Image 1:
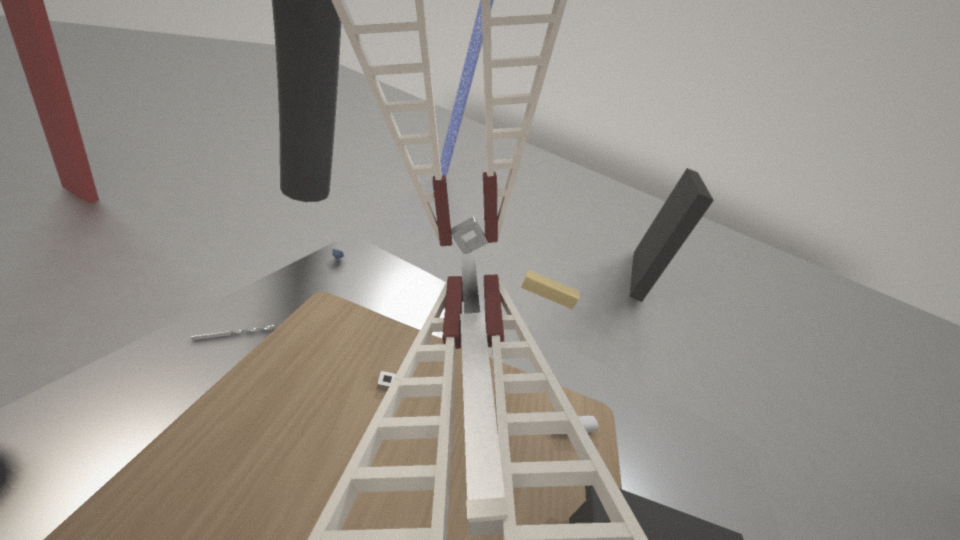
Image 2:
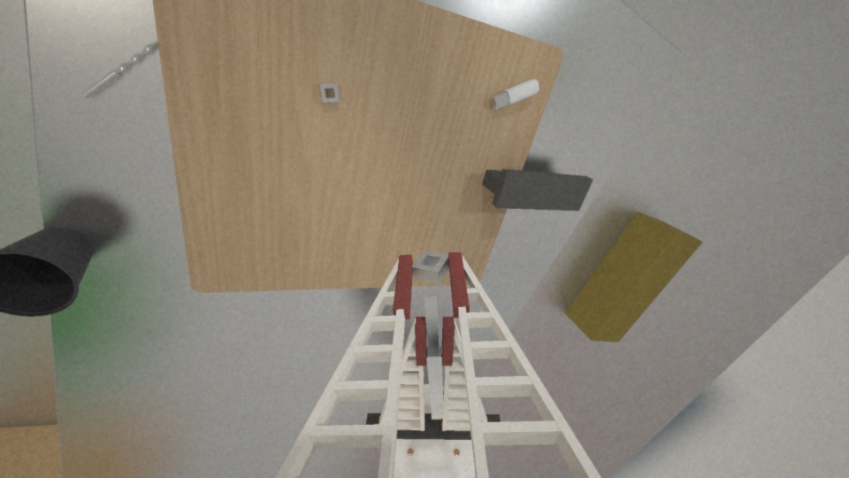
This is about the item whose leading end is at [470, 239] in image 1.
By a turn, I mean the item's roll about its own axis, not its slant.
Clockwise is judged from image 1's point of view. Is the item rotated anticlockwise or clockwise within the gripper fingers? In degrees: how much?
25° anticlockwise
